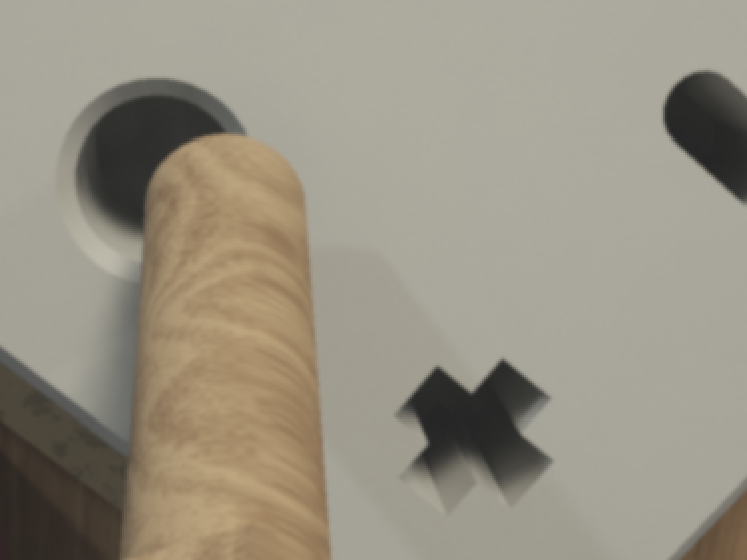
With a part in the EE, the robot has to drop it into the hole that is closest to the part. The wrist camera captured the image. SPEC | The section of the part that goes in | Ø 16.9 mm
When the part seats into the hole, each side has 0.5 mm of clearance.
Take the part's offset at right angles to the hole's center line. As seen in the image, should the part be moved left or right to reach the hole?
Left

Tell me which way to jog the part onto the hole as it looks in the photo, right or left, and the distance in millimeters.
Left, 7 millimeters

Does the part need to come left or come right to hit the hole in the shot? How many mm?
Left, 7 mm

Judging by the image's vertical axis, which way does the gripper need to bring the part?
Up

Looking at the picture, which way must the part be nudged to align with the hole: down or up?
Up

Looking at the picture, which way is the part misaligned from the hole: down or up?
Down

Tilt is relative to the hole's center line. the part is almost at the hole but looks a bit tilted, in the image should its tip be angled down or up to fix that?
its tip should be angled down.

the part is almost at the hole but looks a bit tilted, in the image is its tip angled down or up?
its tip is angled up.

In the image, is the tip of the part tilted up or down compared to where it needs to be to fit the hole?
up
